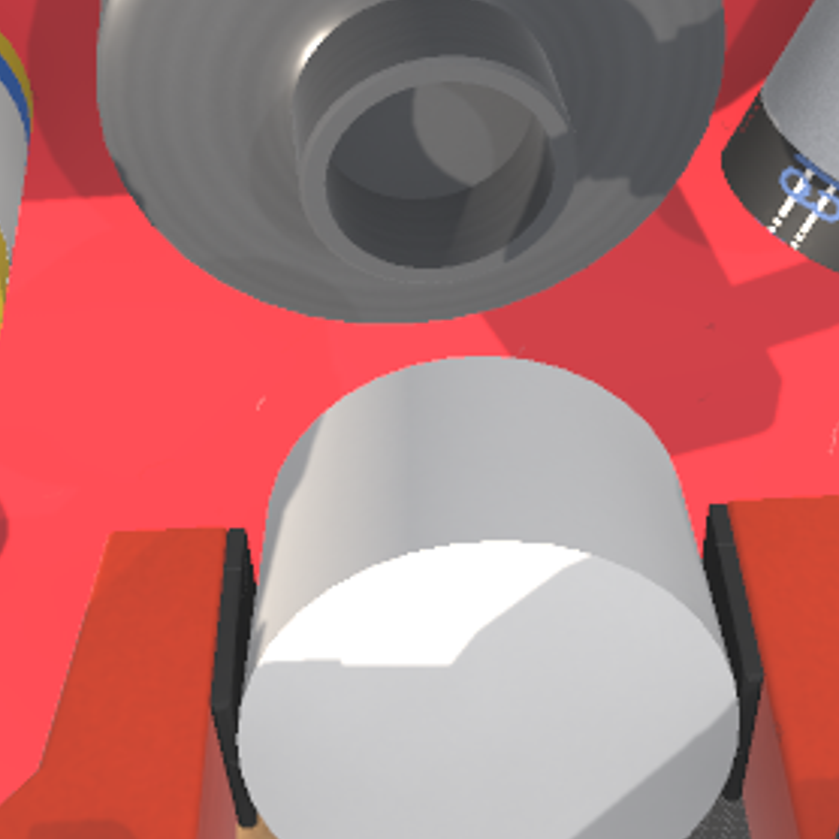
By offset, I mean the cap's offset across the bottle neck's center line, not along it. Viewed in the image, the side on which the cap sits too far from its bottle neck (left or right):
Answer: Left

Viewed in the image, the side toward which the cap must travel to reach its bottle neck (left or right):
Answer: Right

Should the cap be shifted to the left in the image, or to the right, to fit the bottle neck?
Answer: It should be shifted to the right.

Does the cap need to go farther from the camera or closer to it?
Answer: Closer to the camera, by 6.4 mm.

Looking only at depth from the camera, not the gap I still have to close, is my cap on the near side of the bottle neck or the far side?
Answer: It's on the far side.

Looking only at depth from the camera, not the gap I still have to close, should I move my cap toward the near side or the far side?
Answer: Toward the near side.

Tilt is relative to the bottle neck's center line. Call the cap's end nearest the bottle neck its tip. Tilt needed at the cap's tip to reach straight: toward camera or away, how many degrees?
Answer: Toward, 12°

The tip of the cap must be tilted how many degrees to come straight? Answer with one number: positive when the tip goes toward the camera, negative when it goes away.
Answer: +12°

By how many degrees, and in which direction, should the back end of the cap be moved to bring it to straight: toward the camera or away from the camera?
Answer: 12°, away from the camera

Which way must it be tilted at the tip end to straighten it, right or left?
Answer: left

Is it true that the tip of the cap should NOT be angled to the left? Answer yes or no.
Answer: no
